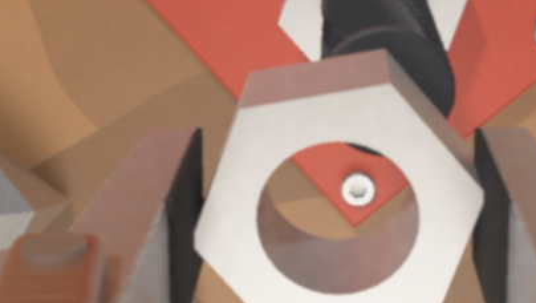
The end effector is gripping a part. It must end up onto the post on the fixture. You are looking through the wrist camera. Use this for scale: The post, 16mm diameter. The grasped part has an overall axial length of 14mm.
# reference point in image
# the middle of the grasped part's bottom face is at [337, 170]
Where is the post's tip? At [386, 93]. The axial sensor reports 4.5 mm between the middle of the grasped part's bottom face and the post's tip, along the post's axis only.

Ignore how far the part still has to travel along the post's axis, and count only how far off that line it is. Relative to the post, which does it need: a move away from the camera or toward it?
toward
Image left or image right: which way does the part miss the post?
Image left
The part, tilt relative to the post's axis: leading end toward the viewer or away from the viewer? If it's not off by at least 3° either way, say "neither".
neither
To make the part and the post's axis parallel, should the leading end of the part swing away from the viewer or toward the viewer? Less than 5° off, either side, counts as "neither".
neither
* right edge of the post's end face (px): [450, 89]
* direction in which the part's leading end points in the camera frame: [0.00, -0.21, 0.98]
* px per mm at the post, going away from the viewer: 8.5
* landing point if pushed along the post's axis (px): [337, 156]
